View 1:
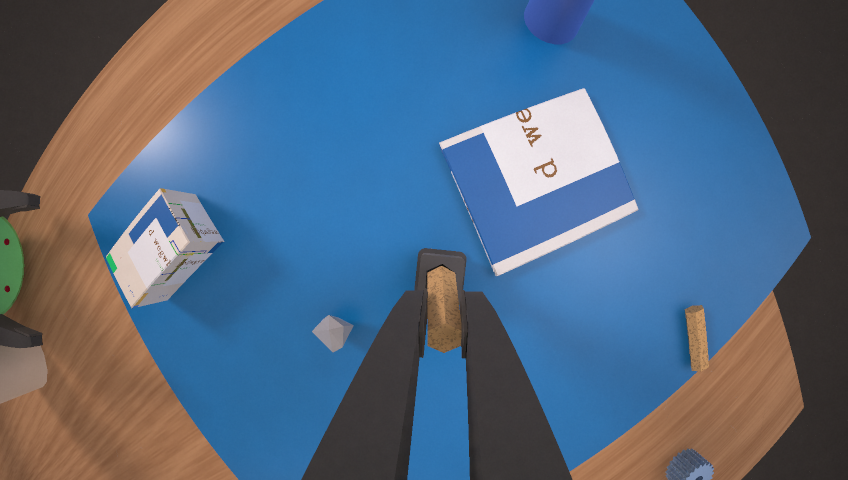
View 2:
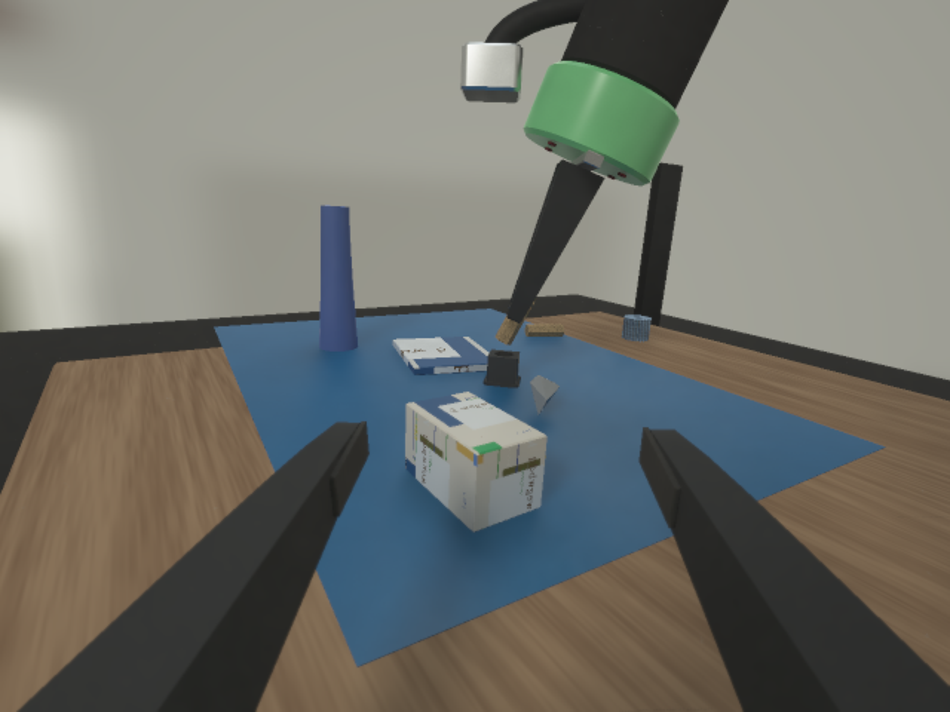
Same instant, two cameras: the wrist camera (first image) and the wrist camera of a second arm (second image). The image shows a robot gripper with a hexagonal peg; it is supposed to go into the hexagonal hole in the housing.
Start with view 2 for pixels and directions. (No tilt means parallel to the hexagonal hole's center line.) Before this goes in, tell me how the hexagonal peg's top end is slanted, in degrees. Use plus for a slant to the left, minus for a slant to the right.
-25°
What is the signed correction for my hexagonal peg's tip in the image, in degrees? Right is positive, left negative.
25°
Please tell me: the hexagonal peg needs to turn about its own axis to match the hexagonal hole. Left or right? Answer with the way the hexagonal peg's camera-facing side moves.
left
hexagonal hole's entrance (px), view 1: (440, 280)
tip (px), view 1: (441, 279)
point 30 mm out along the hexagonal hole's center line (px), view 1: (441, 291)
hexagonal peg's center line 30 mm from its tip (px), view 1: (444, 329)
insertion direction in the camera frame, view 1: [0.03, -0.01, 1.00]
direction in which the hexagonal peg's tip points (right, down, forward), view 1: [0.01, -0.42, 0.91]
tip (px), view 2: (502, 341)
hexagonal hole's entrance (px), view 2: (504, 354)
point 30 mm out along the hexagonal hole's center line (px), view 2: (507, 308)
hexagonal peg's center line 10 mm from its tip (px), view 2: (510, 327)
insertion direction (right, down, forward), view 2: [-0.05, 0.96, 0.28]
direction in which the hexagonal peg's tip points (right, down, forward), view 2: [-0.46, 0.85, 0.25]
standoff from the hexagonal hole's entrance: 8.6 mm
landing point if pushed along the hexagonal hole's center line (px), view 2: (501, 353)
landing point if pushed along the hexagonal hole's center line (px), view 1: (440, 277)
